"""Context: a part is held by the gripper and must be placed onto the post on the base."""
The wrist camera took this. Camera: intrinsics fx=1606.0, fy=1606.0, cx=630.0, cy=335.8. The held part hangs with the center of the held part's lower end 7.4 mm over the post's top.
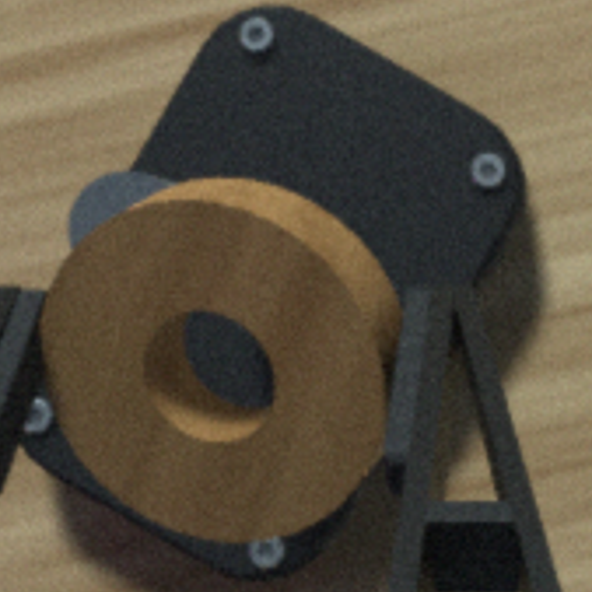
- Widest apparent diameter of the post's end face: 117 px
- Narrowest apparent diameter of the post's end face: 116 px
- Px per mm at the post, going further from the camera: 12.4
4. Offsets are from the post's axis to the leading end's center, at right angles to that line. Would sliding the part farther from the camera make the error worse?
No
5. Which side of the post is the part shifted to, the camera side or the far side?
The camera side, 12.2 mm.
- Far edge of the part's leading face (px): [84, 323]
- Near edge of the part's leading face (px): [412, 370]
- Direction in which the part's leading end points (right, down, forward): [0.18, -0.33, 0.93]
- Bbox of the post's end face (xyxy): [68, 171, 184, 287]
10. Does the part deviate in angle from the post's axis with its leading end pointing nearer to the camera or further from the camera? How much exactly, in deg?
9° nearer
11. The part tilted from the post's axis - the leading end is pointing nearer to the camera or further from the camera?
Nearer
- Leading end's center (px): [246, 346]
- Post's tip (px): [126, 229]
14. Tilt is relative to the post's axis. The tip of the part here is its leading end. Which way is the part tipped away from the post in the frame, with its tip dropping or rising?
rising
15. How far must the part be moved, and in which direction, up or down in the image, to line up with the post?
8.3 mm up
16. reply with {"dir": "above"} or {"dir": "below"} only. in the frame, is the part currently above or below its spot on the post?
{"dir": "below"}
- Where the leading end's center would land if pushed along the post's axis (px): [268, 345]
